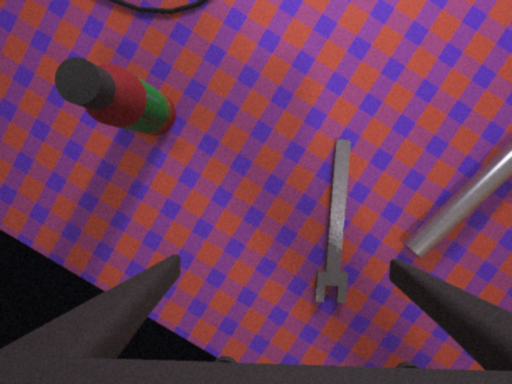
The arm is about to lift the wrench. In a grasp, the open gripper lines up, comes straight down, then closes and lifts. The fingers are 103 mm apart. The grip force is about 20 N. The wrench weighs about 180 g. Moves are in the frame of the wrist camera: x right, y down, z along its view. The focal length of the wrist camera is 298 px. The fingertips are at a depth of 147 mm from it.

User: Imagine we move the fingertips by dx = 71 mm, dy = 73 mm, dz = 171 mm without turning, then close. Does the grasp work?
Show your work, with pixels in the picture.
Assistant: Open fingertips: [286, 294] and [383, 296]
Their height above the table: 5 mm
Way in: clear.
The fingers overlap it by 4 mm from their tips.
Width at the pads: 30 mm
Once gripped, the pads press on it head-on.
Weight: about 180 g
Center of mass: [335, 230], 72 mm horizontally from the middle of where it's gripped
The pads can hold that.
Answer: Yes.
